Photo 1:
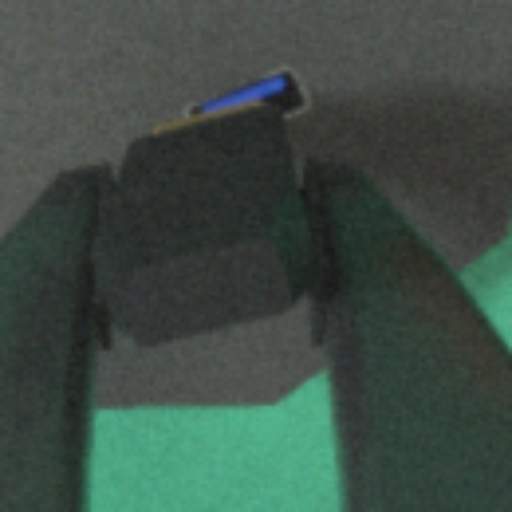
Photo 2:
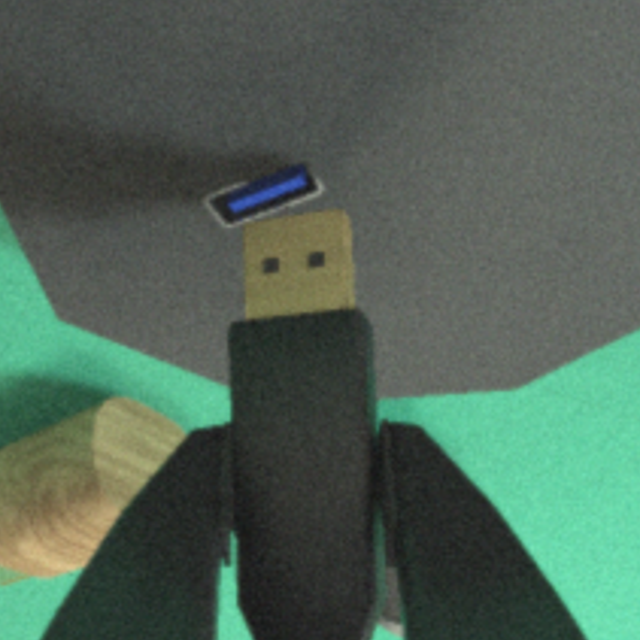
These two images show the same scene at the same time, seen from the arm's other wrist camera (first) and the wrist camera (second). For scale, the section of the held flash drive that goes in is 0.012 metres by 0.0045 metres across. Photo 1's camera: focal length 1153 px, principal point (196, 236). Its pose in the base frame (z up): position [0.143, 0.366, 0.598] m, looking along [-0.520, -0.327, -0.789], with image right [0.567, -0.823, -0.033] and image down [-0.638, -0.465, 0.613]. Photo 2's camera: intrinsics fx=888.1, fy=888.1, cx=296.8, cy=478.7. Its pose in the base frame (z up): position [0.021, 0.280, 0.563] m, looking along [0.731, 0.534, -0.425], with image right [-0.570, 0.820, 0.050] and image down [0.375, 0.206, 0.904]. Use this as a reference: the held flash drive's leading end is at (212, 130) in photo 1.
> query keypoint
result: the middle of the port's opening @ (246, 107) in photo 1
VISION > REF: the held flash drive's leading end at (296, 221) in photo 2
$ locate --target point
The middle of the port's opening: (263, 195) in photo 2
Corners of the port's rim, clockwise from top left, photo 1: (185, 109), (290, 68), (308, 105), (205, 145)
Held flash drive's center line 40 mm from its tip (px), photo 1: (206, 248)
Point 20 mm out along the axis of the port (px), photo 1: (247, 214)
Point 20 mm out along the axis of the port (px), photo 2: (269, 336)
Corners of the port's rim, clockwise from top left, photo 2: (205, 199), (302, 161), (321, 190), (227, 225)
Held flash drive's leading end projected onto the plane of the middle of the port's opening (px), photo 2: (294, 192)
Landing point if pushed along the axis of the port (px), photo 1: (213, 109)
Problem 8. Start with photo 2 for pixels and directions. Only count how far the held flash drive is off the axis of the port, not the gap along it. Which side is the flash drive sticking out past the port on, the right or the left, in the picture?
right
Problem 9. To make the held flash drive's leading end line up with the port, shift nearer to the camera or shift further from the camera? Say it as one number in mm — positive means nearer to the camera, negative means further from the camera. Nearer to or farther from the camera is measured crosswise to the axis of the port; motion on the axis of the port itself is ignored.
-0.2
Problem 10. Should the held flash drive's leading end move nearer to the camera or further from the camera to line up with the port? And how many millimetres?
Further, 0.2 mm
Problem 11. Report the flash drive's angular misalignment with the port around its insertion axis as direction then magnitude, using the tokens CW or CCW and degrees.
CW 9
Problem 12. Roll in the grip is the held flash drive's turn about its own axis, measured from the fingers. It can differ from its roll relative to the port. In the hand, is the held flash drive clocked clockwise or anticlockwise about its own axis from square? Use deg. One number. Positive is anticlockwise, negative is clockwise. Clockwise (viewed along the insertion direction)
+15
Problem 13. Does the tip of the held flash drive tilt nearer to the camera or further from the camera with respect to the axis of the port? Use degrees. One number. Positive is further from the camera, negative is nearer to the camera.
-20
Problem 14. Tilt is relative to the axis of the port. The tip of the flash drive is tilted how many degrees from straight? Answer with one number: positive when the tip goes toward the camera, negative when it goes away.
+20°
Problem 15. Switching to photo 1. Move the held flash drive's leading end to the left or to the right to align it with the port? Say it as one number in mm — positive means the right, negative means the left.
+3.7
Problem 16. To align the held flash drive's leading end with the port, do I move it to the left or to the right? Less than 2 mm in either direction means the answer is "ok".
Right
